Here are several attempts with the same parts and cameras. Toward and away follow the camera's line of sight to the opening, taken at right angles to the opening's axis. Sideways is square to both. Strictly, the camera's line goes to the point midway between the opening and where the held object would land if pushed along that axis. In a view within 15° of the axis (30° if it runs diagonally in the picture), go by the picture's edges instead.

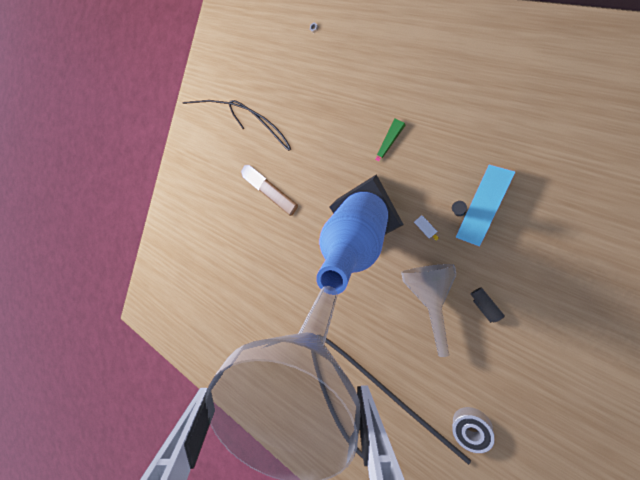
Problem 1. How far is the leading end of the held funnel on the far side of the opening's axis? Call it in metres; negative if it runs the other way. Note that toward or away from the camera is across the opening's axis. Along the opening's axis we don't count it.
0.0051
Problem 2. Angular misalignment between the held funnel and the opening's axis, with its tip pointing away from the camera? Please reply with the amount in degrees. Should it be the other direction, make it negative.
2
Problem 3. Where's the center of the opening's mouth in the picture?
(331, 280)
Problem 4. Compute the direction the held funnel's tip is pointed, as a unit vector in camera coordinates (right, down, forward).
[0.22, -0.32, 0.92]

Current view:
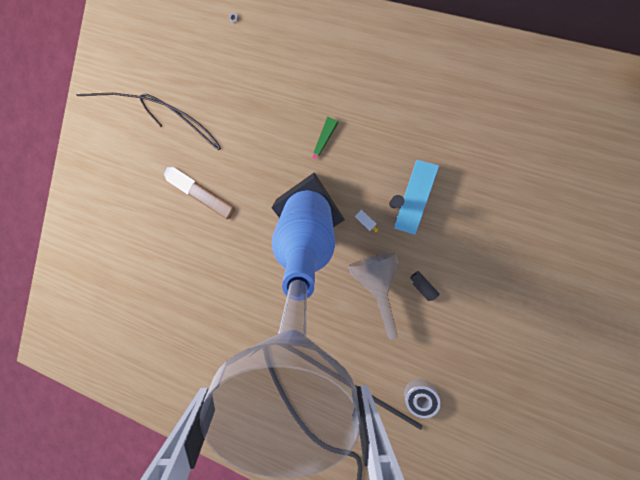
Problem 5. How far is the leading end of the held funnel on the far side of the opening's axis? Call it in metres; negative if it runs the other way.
0.0000
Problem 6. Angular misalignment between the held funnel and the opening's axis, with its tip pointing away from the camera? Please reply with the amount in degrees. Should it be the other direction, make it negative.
0
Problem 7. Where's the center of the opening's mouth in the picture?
(298, 286)
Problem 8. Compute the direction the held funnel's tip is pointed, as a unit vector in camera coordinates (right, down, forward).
[0.00, -0.36, 0.93]

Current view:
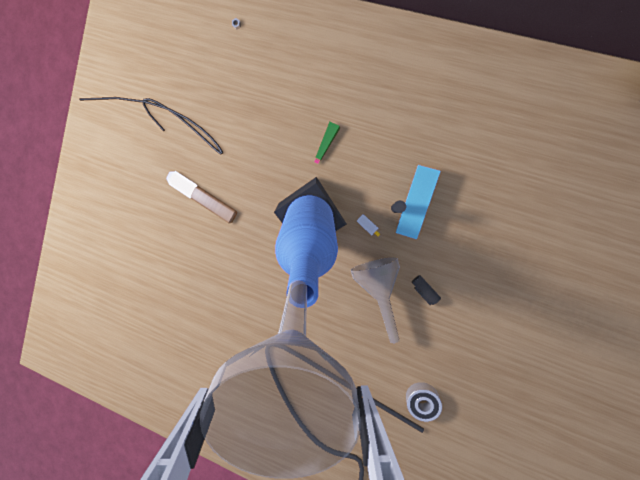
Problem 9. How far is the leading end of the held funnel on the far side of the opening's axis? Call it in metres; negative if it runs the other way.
-0.0051
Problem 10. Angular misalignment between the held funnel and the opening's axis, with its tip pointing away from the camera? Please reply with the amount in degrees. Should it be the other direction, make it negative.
0
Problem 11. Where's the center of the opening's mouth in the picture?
(302, 294)
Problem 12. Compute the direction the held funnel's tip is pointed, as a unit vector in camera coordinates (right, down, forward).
[0.00, -0.36, 0.93]

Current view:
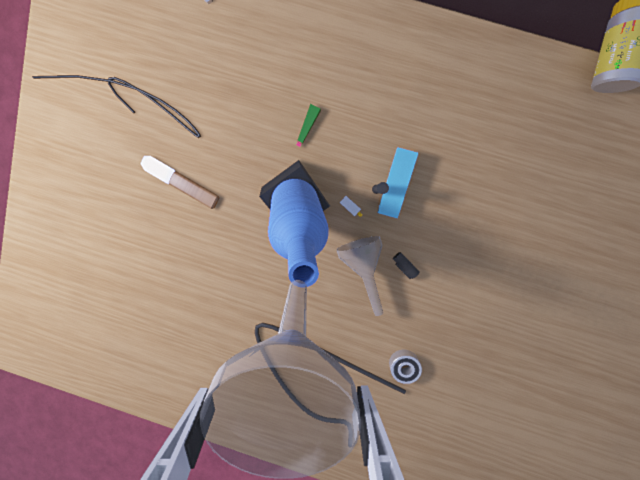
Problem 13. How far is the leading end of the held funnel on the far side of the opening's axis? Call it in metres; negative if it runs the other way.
-0.0008
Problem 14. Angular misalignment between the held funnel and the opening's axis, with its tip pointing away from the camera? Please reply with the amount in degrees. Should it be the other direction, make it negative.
4
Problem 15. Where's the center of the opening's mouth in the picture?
(303, 274)
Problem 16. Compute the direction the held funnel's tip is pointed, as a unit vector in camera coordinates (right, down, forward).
[0.00, -0.36, 0.93]

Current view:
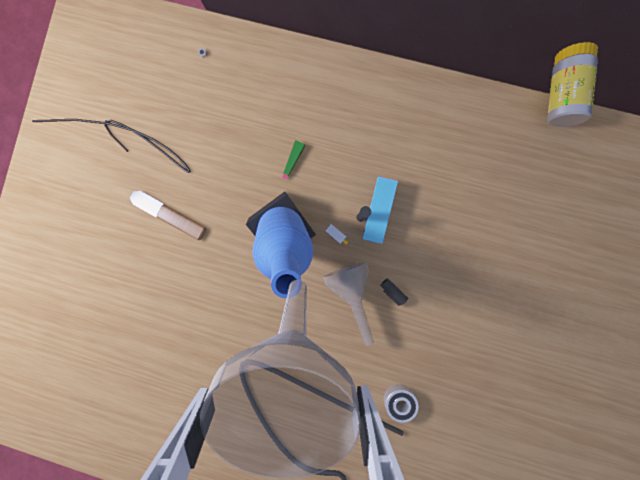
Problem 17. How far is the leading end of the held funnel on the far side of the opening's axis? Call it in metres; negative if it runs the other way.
-0.0021
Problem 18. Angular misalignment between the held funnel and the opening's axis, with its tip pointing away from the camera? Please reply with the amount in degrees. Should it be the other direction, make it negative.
-5
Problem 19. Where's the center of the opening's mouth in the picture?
(286, 284)
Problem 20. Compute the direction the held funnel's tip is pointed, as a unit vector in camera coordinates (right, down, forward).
[0.00, -0.36, 0.93]

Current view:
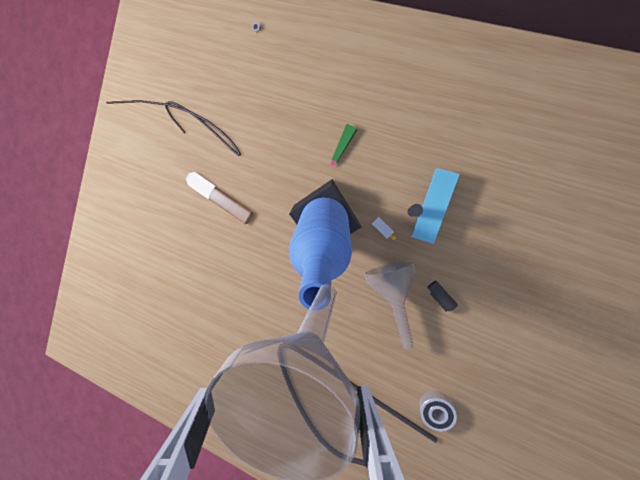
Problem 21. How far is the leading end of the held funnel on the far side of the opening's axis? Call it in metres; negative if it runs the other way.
-0.0050
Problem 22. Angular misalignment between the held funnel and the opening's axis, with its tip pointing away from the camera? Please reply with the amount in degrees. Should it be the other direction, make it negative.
0
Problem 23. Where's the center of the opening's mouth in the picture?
(314, 296)
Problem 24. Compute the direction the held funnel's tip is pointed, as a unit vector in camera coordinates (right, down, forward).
[0.21, -0.33, 0.92]

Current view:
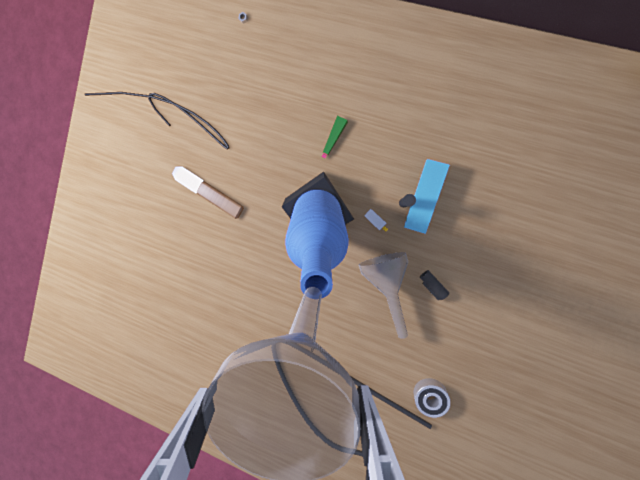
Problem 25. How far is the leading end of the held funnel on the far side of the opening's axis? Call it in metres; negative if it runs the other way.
0.0058
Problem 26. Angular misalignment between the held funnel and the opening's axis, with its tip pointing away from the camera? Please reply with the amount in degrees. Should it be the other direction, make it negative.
3
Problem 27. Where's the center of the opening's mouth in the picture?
(316, 285)
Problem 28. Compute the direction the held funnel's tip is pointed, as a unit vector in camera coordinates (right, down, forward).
[0.10, -0.30, 0.95]

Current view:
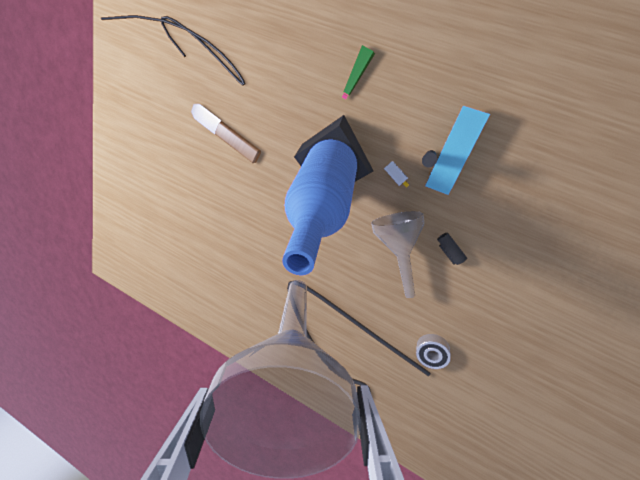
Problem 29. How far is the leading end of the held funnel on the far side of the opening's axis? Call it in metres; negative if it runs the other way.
0.0111
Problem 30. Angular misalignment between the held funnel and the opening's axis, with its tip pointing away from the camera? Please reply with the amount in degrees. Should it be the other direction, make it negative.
17
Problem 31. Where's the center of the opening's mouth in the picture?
(298, 263)
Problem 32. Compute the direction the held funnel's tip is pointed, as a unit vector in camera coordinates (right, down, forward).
[0.00, -0.36, 0.93]
